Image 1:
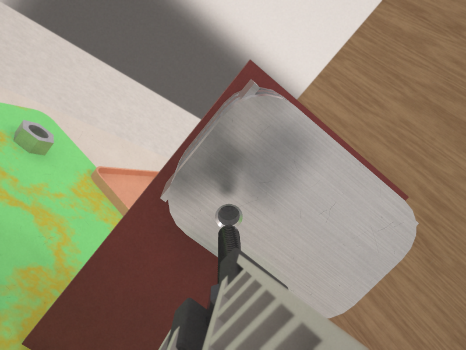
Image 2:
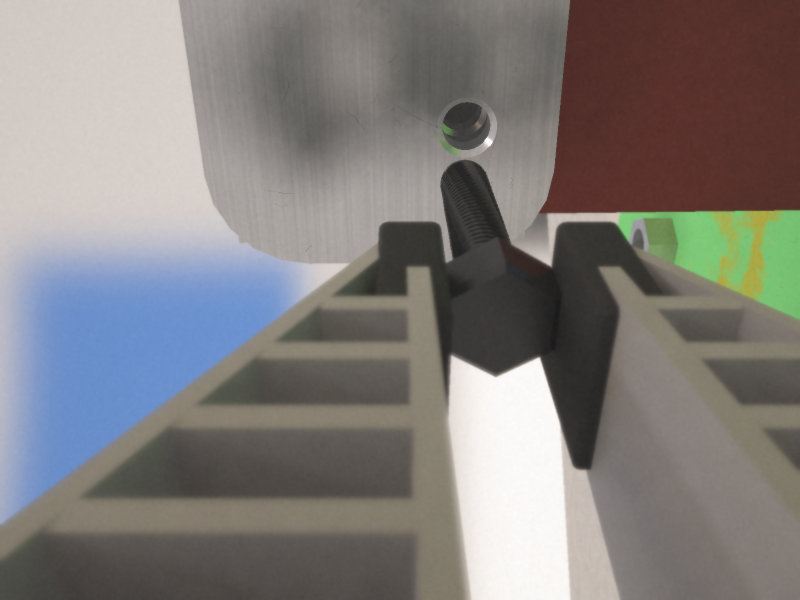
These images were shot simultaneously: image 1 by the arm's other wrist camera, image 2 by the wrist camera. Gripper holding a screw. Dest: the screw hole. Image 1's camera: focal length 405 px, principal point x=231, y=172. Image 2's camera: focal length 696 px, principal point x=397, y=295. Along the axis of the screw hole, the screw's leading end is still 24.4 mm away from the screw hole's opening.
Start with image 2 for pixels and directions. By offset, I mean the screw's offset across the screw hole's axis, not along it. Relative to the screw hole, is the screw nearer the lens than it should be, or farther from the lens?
Farther
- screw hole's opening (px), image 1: x=228, y=216
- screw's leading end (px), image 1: x=228, y=234
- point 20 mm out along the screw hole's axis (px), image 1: x=229, y=238
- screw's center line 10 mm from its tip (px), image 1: x=229, y=247
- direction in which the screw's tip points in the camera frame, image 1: [-0.03, -0.30, 0.95]
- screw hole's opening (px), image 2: x=466, y=128
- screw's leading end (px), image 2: x=463, y=181
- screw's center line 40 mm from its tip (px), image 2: x=492, y=292
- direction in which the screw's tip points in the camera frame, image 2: [0.00, -0.47, 0.89]
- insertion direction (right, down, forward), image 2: [0.00, -0.47, 0.89]
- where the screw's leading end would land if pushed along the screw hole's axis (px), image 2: x=453, y=142
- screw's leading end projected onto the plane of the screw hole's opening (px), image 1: x=227, y=208
